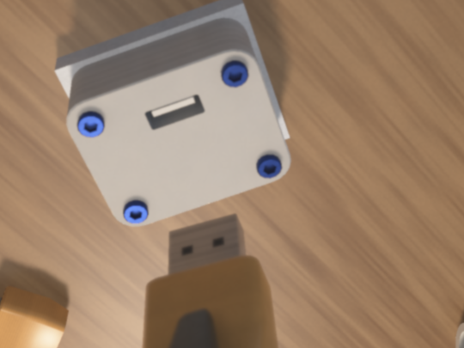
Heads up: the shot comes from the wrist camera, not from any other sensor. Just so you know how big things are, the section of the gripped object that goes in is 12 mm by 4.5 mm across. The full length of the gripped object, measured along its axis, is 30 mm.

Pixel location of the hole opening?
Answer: [174, 112]
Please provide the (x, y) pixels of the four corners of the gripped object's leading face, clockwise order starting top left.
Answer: [168, 230], [236, 212], [244, 230], [177, 248]
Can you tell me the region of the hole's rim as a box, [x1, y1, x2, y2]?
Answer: [143, 93, 205, 130]
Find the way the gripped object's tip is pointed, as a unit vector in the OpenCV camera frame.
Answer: [-0.03, -0.52, 0.85]
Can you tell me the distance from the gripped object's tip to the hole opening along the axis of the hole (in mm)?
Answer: 40.3
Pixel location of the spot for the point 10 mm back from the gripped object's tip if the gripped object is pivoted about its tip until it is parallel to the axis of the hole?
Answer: [212, 273]
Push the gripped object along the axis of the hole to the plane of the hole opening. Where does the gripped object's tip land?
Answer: [187, 107]
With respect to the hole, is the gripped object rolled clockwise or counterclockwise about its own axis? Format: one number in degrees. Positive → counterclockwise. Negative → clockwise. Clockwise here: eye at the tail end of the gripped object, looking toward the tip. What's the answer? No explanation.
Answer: 0
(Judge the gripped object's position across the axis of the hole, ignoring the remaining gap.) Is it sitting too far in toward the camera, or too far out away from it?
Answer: Too far in toward the camera
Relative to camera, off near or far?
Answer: Near
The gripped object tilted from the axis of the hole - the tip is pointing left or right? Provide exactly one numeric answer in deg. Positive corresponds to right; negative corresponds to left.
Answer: 5
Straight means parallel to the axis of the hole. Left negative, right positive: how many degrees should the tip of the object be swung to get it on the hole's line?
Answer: -5°
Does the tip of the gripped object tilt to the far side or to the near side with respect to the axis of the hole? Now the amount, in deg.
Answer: 3 degrees to the near side
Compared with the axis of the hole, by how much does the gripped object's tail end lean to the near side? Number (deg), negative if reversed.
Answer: -3
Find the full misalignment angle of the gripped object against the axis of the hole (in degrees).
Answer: 5
